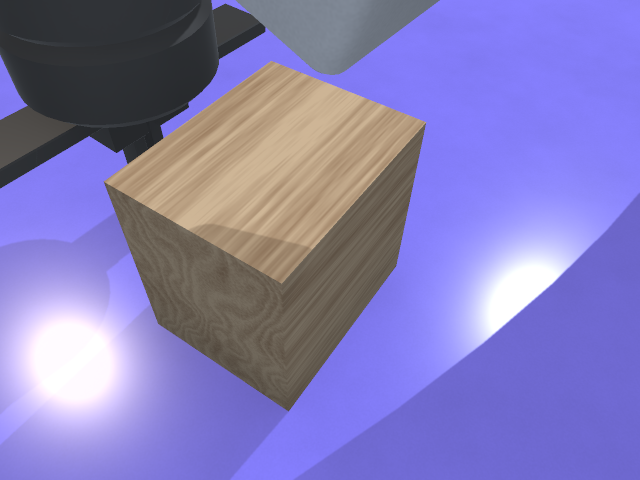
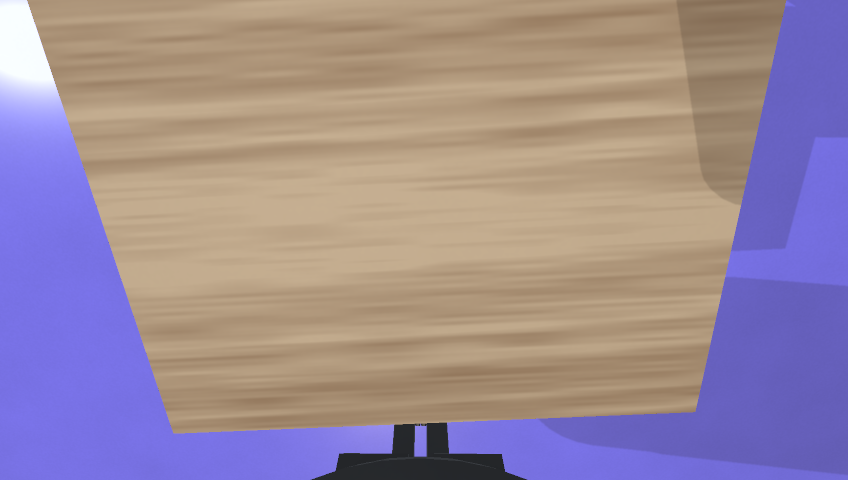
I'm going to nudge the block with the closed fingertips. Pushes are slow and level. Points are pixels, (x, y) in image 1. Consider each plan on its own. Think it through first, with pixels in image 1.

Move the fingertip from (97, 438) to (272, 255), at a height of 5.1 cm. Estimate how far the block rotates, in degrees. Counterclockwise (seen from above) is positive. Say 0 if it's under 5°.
Center of mass: (279, 232)
Looking along the push, its line passes 1.1 cm right of the center of mass.
Pushing on the right turns it counterclockwise.
Answer: 7

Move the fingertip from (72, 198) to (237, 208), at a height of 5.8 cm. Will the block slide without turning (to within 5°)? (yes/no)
Center of mass: (279, 232)
Looking along the push, its line passes 0.9 cm right of the center of mass.
Pushing on the right turns it counterclockwise.
Answer: no
